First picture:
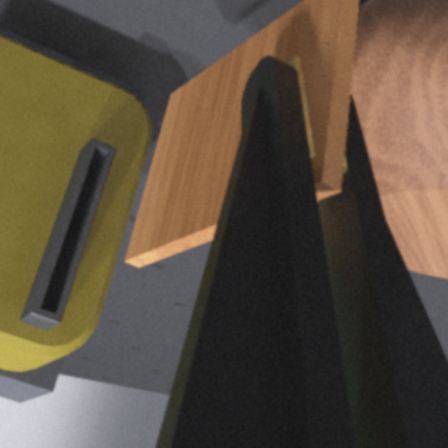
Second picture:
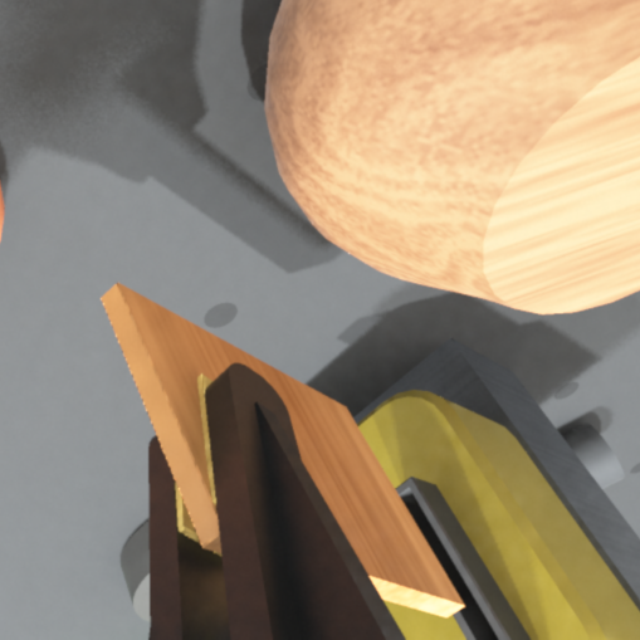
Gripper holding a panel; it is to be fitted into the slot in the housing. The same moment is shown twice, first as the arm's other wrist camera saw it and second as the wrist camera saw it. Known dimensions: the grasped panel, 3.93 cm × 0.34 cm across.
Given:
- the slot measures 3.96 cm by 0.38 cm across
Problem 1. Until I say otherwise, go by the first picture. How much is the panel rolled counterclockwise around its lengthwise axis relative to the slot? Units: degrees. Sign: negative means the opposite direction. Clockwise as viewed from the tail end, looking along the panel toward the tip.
+1

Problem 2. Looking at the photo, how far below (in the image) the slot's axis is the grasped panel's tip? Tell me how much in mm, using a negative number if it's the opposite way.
-5

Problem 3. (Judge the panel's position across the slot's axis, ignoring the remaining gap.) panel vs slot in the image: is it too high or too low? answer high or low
high

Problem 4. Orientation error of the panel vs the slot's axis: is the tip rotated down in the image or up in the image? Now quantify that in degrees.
Up, 2°

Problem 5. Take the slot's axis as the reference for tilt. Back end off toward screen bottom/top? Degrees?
Toward screen bottom, 2°

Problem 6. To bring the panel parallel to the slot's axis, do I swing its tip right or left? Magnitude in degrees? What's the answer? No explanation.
Right, 5°

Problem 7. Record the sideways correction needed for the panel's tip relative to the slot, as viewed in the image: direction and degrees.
Right, 5°
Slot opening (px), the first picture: (77, 223)
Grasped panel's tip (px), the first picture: (155, 174)
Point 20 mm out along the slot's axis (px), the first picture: (106, 199)
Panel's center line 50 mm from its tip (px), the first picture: (293, 97)
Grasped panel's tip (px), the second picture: (392, 503)
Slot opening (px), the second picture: (454, 583)
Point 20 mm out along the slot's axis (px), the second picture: (395, 570)
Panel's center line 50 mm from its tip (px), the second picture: (218, 427)
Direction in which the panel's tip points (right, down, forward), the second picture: [0.65, 0.37, 0.66]
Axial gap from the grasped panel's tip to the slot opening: 25 mm
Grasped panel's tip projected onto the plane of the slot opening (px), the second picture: (466, 526)
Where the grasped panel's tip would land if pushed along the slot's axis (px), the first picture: (115, 206)
